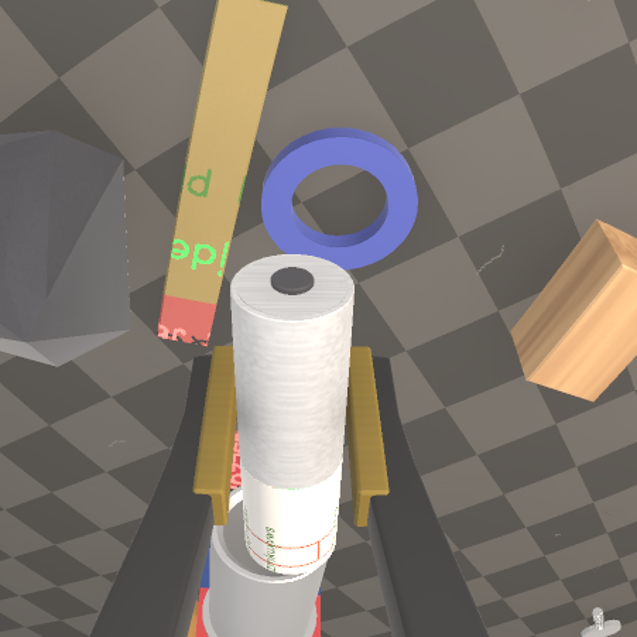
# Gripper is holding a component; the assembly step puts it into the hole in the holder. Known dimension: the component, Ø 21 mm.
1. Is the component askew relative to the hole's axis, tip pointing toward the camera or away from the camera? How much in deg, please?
Toward, 5 degrees

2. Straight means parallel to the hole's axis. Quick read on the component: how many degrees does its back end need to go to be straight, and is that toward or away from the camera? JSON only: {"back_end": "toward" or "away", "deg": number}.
{"back_end": "toward", "deg": 5}

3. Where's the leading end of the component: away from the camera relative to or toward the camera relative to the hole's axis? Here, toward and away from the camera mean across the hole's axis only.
Toward

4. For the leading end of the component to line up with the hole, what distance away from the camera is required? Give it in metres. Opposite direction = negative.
0.0028

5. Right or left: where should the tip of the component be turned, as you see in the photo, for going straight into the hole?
left

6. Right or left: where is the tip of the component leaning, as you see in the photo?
right
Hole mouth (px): [272, 528]
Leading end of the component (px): [290, 538]
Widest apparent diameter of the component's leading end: 90 px
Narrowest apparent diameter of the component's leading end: 71 px
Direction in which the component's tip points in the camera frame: [-0.01, 0.83, 0.56]
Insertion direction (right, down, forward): [-0.10, 0.77, 0.63]
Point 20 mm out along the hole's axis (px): [279, 479]
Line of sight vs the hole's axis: 32 degrees
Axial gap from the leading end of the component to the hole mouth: 0.0014 m
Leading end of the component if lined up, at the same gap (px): [272, 525]
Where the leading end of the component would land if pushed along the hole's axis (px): [290, 541]
